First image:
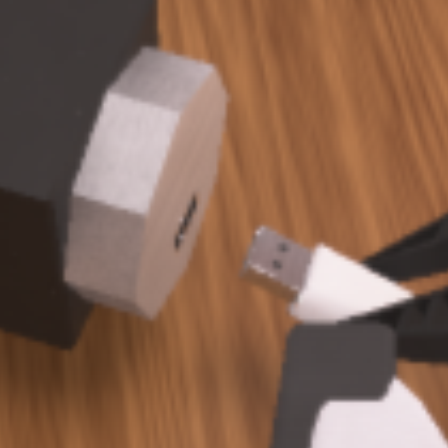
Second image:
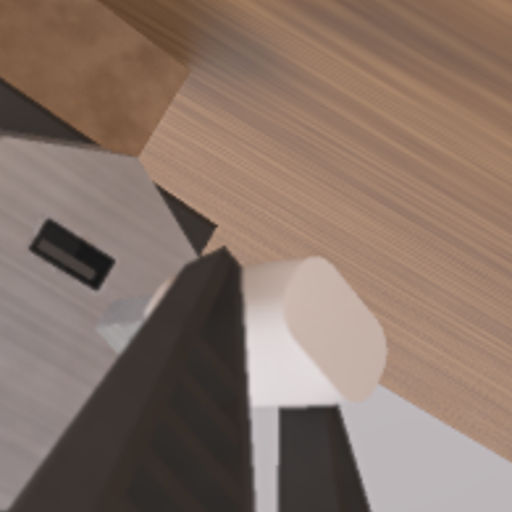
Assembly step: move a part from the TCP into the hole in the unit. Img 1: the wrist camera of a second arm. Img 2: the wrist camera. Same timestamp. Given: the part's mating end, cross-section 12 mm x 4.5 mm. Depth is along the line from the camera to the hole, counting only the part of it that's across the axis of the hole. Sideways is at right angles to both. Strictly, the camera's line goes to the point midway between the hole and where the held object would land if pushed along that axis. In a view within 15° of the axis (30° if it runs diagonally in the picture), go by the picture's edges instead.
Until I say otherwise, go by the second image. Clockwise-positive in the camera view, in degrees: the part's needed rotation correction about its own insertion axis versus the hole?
-15.7°

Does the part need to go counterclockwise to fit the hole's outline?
Yes

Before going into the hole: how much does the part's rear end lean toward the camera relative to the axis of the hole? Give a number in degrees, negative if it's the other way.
-0.9

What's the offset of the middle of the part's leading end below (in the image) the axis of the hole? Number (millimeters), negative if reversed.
6

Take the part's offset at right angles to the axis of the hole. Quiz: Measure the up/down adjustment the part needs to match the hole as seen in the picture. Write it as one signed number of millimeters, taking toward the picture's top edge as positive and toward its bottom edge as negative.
+6 mm

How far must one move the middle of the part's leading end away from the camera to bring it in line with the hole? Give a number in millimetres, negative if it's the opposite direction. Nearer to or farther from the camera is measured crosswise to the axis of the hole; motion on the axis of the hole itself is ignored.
-6

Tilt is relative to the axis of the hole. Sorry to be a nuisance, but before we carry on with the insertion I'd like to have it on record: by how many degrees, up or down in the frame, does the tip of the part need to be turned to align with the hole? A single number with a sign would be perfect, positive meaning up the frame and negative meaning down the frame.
+20.2°
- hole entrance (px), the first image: (186, 221)
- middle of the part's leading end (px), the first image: (249, 250)
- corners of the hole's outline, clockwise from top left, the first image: (196, 190), (196, 204), (175, 252), (174, 238)
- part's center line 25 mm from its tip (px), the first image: (360, 308)
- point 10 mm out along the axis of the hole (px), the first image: (232, 235)
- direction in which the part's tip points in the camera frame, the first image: [-0.87, -0.46, -0.20]
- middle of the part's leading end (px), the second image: (132, 346)
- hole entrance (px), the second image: (72, 255)
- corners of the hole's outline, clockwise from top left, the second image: (47, 216), (117, 260), (97, 292), (26, 249)
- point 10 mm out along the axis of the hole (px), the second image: (103, 271)
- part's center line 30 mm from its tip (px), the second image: (302, 332)
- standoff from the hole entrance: 16 mm
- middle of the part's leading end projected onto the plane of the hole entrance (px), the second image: (82, 314)
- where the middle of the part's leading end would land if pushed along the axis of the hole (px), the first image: (174, 227)
